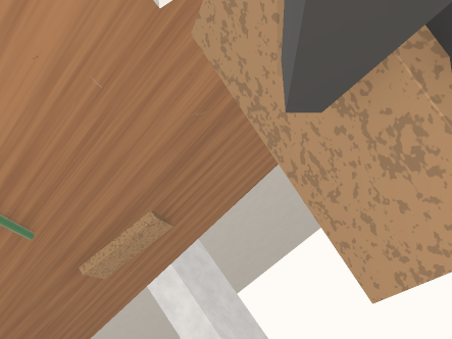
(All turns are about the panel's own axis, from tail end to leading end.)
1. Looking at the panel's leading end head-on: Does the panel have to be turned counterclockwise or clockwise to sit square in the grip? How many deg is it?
counterclockwise, 29 deg
